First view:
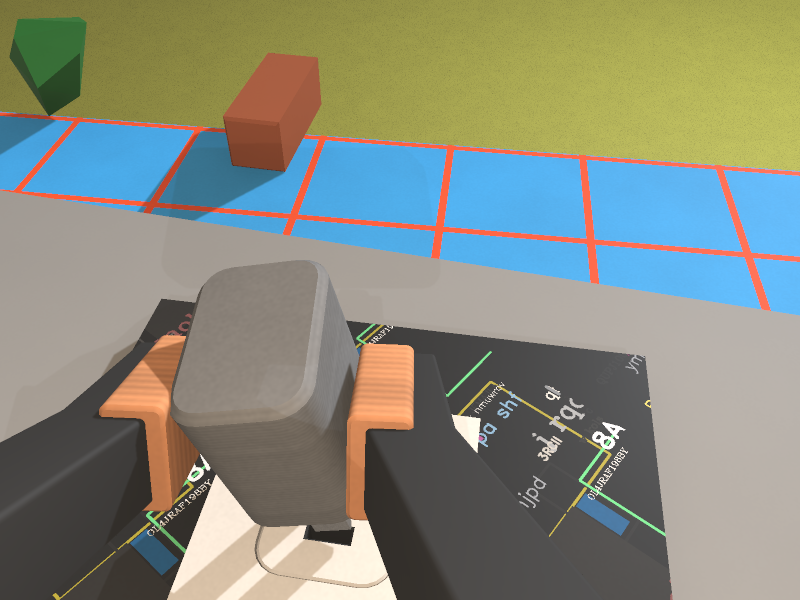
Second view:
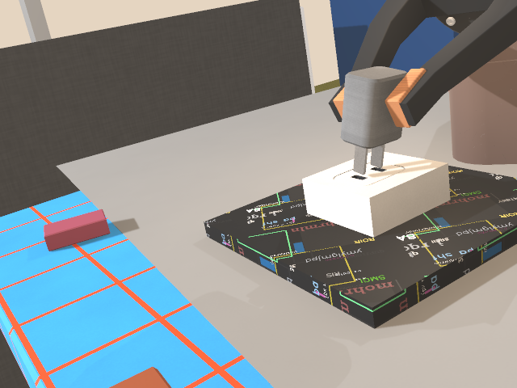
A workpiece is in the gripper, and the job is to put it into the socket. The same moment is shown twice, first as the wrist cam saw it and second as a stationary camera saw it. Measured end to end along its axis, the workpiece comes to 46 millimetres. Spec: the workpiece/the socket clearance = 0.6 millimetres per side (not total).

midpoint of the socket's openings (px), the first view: [337, 500]
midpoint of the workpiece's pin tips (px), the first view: [337, 493]
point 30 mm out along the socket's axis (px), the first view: [326, 396]
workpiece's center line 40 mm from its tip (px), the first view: [264, 359]
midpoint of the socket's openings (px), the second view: [368, 173]
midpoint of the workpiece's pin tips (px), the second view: [367, 169]
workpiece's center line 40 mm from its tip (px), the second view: [376, 86]
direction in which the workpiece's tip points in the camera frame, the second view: [-0.01, 0.91, 0.42]
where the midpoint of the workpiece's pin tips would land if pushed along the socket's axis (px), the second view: [368, 173]
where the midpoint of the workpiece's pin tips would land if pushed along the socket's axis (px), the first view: [337, 498]

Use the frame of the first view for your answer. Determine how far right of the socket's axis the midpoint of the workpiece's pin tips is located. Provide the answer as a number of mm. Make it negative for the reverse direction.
+0.2

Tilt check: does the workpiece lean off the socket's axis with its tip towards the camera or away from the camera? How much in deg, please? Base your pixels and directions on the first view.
away, 2°

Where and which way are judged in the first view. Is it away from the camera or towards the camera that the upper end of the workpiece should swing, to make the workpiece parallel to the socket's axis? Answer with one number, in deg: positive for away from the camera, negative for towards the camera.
+2

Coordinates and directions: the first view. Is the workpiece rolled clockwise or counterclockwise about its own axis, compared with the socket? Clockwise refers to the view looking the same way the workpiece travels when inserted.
counterclockwise

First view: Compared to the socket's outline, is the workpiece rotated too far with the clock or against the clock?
against
